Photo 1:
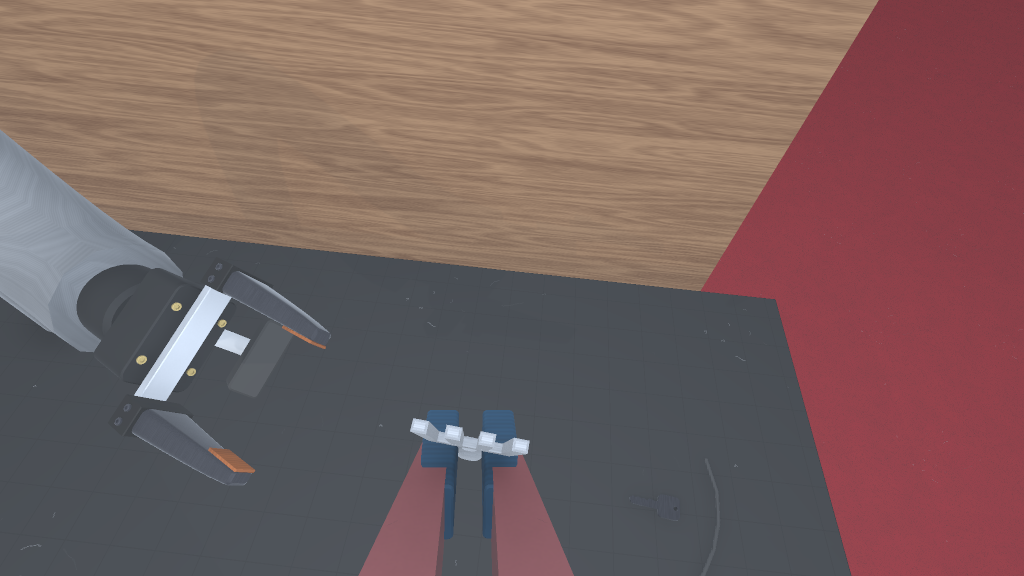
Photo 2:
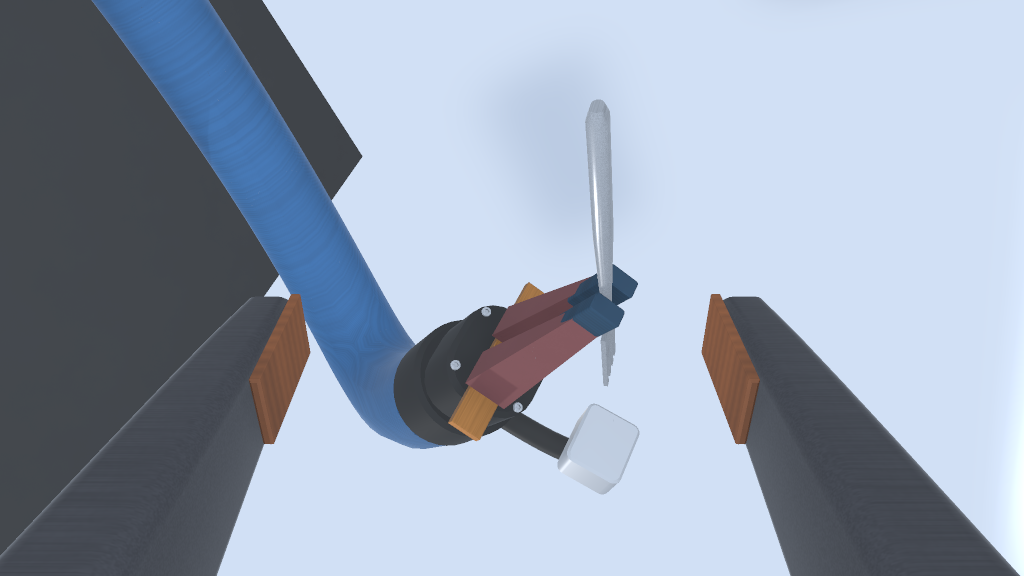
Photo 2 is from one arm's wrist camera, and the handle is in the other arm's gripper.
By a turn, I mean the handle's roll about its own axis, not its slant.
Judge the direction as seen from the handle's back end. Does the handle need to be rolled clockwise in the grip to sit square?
No
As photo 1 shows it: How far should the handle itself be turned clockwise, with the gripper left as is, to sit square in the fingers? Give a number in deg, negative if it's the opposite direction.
-10
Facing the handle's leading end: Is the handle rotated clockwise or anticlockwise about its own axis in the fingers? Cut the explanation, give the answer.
Anticlockwise
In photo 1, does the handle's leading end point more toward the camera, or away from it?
Away
